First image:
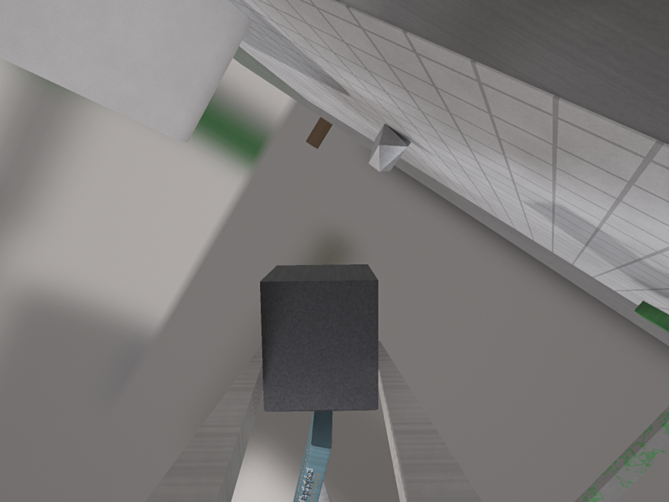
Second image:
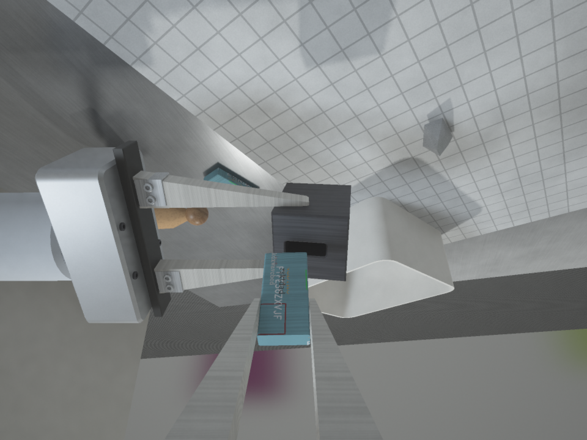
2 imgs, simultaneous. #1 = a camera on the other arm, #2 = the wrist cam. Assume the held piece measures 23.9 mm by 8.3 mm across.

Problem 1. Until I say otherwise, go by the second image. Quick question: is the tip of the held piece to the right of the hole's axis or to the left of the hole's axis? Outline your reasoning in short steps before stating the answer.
Tip at x=286, y=257, hole at x=305, y=249
Gap along the axis ≈ 11.9 mm
Pushed straight in, it lands at x=289, y=247
Its miss has a component of 15.5 px left
Scale that way ≈ 1.66 px/mm
Offset = 15.5 / 1.66 = 9.3 mm
So: left
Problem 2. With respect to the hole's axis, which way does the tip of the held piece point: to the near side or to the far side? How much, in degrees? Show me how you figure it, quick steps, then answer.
Tip at x=286, y=257
50 mm back along its center line: x=284, y=334
If it were straight, that would be at x=265, y=317
The difference has a component of 14.2 px to the far side
At about 1.63 px/mm, that's 14.2 / 1.63 = 8.7 mm
Its rear end leans asin(8.7 / 50) = 10° that way, so its tip points to the near side
So: 10° to the near side
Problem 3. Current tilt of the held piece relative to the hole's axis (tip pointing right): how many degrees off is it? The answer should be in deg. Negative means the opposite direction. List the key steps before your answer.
Tip at x=286, y=257
50 mm back along its center line: x=284, y=334
If it were straight, that would be at x=265, y=317
The difference has a component of 22.4 px right
At about 2.2 px/mm, that's 22.4 / 2.2 = 10.2 mm
Its rear end leans asin(10.2 / 50) = 12° that way, so its tip points left
So: -12
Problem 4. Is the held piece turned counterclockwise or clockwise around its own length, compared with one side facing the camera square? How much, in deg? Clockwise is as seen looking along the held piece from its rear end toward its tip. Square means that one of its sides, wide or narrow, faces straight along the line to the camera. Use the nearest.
4° counterclockwise
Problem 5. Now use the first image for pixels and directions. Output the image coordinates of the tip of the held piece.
x=322, y=426
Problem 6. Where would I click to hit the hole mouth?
x=321, y=389
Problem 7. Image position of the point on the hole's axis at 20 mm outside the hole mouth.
x=322, y=432
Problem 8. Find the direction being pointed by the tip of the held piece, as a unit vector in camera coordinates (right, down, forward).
[0.21, -0.95, -0.25]
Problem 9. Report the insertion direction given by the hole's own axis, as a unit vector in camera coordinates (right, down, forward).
[-0.01, -1.00, -0.10]
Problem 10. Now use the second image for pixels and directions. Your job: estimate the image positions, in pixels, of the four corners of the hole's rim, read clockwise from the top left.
x=284, y=241, x=326, y=244, x=325, y=257, x=285, y=254
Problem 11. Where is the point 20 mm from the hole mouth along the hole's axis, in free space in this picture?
x=300, y=267
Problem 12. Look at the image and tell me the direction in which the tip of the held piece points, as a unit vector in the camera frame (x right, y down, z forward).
[0.00, -0.63, 0.78]
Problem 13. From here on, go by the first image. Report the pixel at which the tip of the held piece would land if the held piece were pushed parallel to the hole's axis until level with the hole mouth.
x=322, y=399
